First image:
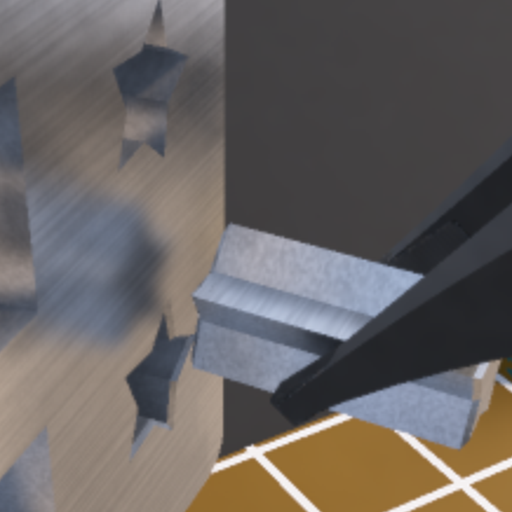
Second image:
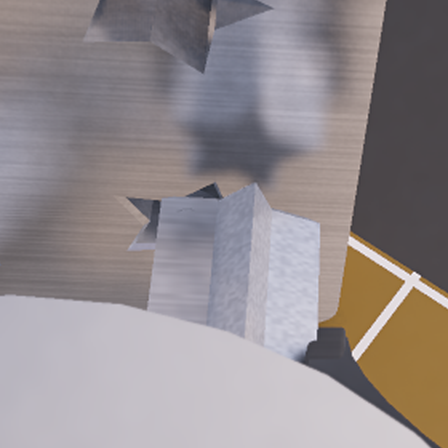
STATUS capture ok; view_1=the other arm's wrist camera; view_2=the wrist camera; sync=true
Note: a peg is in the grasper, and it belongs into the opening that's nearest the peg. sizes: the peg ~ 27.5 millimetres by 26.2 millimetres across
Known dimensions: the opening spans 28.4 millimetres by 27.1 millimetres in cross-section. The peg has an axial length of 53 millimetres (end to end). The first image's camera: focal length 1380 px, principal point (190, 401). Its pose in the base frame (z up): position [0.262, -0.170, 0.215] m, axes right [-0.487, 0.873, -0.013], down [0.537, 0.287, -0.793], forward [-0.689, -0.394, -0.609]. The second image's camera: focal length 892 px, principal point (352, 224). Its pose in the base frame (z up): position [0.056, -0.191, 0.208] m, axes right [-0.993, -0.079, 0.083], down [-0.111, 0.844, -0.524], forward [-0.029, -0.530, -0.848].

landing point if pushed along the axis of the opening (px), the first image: (179, 286)
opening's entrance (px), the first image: (159, 380)

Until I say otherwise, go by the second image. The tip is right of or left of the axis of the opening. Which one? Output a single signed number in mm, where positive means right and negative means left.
8.1

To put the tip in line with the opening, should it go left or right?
left
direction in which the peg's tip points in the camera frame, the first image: [-0.91, -0.29, 0.31]

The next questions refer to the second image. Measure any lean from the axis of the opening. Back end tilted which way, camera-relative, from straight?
Away from the camera.

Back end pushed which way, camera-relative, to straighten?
Toward the camera.
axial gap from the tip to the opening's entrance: 7.0 mm
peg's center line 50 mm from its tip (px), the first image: (473, 369)
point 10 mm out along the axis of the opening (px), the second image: (187, 272)
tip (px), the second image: (238, 217)
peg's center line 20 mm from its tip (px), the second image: (229, 323)

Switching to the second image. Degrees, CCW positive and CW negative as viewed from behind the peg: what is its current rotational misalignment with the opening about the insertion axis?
4.8°

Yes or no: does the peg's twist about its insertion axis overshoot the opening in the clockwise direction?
No
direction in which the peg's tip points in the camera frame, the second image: [0.01, -0.88, 0.48]
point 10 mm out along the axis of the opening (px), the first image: (207, 393)
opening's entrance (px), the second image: (192, 227)

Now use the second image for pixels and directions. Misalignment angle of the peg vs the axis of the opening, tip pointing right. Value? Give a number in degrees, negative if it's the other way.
-0.1
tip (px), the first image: (213, 294)
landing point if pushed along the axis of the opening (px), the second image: (240, 184)

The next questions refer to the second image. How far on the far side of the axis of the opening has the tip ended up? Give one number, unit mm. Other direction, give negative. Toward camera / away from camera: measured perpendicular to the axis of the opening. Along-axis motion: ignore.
-16.5

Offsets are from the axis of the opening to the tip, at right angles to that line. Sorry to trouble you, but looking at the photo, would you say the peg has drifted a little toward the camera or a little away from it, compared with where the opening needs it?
toward
